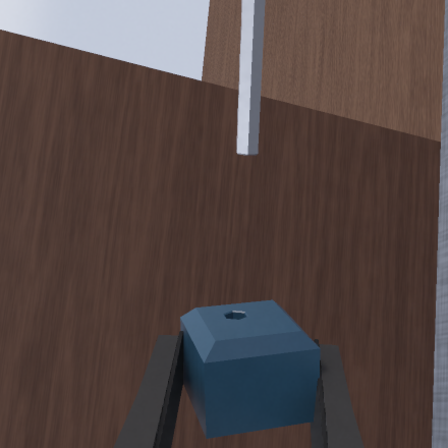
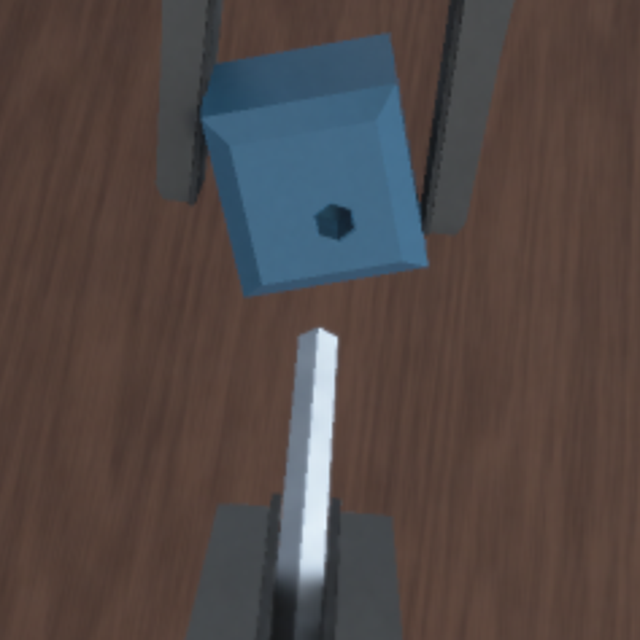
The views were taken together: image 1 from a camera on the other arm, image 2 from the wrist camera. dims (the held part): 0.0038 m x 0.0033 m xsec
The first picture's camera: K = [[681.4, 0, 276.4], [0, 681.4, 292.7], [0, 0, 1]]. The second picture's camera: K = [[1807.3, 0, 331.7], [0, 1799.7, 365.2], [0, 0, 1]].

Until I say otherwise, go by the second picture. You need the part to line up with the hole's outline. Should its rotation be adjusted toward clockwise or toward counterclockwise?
It should be adjusted toward counterclockwise.

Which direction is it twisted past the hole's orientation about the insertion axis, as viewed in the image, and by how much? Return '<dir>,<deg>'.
clockwise,12

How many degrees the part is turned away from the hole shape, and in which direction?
12° clockwise

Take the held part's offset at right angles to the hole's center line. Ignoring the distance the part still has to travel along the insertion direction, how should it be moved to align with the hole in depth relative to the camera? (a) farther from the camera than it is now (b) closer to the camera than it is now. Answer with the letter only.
a

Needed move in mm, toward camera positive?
-2.7 mm

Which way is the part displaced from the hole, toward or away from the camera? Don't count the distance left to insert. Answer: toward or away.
toward

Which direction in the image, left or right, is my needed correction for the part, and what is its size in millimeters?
Right, 1.9 mm

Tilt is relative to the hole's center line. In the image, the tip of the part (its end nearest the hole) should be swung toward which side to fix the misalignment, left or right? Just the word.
left
